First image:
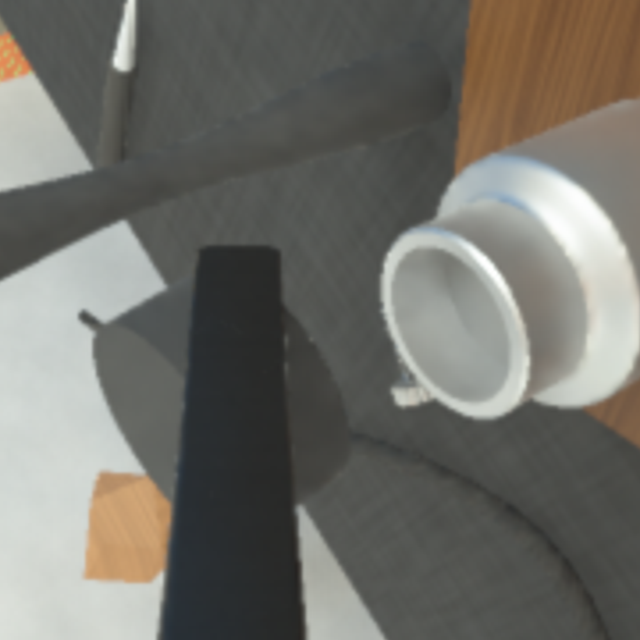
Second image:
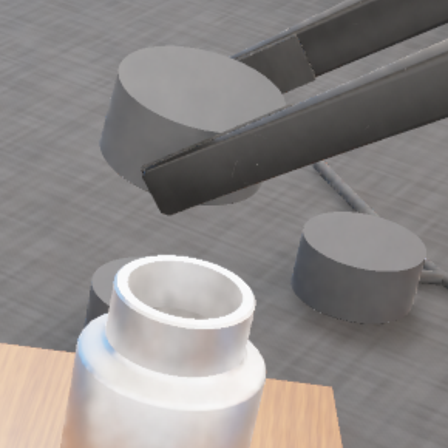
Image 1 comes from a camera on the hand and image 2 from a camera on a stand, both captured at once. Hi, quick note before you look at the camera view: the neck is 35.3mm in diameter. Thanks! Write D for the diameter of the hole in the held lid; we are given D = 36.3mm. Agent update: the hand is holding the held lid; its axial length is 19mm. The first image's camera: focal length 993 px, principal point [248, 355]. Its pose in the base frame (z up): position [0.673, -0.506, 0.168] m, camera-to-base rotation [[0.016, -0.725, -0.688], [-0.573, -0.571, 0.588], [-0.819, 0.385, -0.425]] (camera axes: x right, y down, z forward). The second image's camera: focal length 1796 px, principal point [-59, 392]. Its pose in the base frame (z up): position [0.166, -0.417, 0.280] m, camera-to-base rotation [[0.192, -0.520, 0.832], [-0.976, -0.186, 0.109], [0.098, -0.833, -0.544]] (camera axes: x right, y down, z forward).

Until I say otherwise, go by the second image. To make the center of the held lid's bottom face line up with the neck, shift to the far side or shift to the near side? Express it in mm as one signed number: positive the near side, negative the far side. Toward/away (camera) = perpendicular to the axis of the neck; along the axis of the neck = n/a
1
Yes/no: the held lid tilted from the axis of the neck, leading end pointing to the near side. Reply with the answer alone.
no
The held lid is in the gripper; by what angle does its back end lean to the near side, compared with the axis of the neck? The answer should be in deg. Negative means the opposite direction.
4.1
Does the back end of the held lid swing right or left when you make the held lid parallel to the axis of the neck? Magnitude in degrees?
left, 5.1°
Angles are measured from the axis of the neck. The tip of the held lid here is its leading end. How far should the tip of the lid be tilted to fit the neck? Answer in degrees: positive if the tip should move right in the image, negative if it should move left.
+5.1°
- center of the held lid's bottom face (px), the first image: [265, 375]
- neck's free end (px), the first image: [447, 326]
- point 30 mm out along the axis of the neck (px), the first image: [308, 396]
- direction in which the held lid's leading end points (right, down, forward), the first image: [0.76, -0.49, 0.42]
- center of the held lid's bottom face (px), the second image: [181, 159]
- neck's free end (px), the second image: [185, 289]
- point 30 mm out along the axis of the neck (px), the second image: [206, 180]
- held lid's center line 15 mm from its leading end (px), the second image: [197, 105]
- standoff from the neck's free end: 34 mm
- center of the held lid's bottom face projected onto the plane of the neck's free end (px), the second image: [157, 282]
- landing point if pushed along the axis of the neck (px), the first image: [421, 299]
